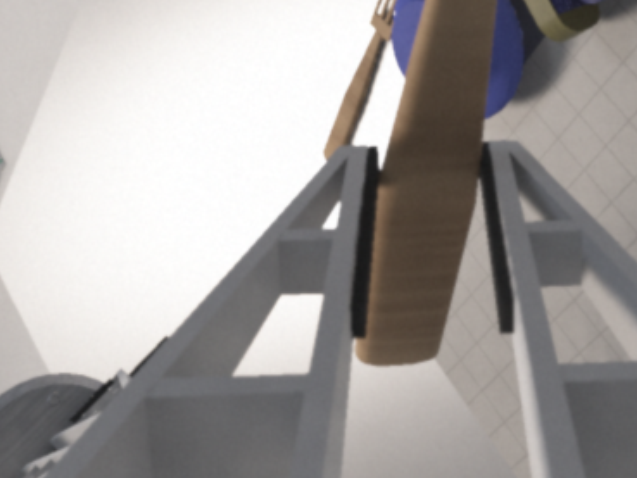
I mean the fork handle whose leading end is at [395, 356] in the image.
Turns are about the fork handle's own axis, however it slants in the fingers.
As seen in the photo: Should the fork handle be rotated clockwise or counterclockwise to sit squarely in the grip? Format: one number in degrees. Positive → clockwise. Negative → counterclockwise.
5
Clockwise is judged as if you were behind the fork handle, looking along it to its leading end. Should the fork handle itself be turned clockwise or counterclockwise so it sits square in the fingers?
Clockwise
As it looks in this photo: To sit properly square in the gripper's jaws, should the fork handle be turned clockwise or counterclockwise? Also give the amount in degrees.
Clockwise, 5°
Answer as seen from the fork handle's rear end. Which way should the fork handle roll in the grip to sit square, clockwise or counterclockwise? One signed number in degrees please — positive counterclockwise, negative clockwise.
-5
